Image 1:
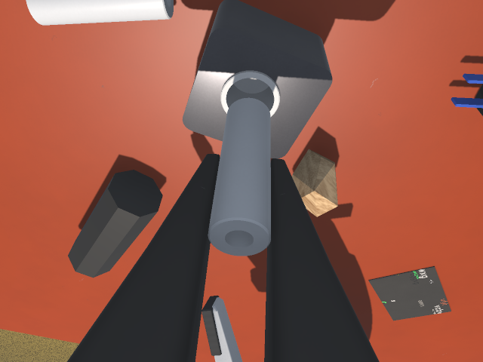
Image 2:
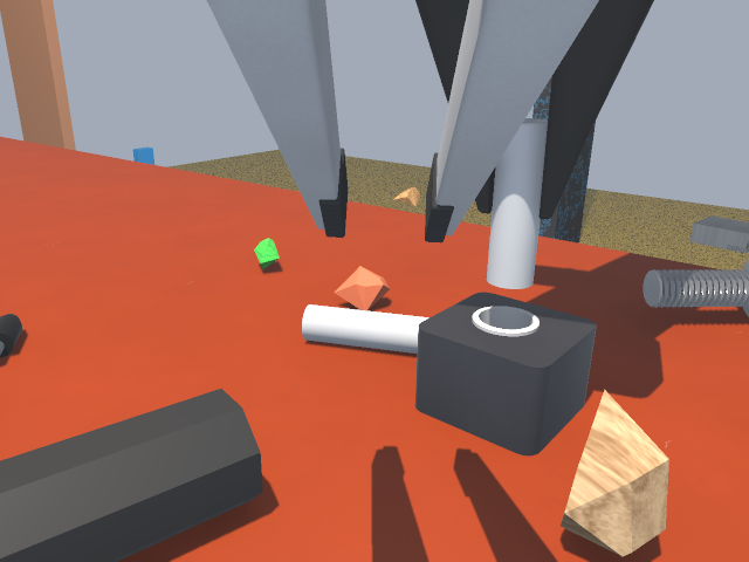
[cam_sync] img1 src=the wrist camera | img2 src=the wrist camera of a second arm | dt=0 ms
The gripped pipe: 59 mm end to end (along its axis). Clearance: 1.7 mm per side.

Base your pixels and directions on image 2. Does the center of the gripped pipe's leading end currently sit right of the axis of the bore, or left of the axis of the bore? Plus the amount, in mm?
right, 0.1 mm
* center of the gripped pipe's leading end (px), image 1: (248, 117)
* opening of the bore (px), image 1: (250, 100)
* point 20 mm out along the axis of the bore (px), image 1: (247, 127)
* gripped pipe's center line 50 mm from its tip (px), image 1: (241, 213)
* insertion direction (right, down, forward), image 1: [0.07, -0.69, 0.72]
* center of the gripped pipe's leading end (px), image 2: (509, 281)
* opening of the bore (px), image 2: (505, 318)
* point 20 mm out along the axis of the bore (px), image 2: (510, 269)
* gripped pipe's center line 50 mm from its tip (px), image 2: (522, 147)
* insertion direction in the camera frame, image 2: [-0.01, 0.94, 0.35]
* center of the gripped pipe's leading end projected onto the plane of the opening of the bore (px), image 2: (506, 316)
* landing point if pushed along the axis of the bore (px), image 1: (250, 97)
